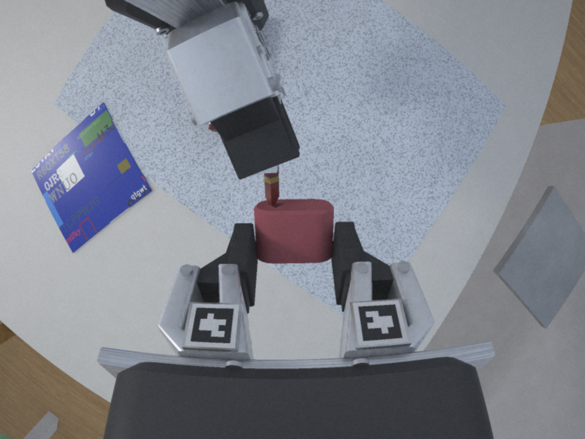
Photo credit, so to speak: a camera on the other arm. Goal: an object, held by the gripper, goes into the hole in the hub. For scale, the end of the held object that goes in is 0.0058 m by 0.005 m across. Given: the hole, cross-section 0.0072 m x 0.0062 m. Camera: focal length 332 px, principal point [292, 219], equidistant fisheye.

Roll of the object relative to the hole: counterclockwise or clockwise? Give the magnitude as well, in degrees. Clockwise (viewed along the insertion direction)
Unclear from this view: probably between 18 degrees clockwise and 15 degrees counterclockwise. I'd look again from closer, or from another side.
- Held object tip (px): [272, 204]
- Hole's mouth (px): [276, 204]
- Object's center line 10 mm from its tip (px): [271, 180]
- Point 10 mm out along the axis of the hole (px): [275, 180]
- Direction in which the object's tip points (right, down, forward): [0.01, 0.94, 0.34]
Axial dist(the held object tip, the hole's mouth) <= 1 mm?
Yes
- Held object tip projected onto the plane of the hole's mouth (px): [272, 204]
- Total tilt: 0 degrees
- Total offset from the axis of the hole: 1.7 mm
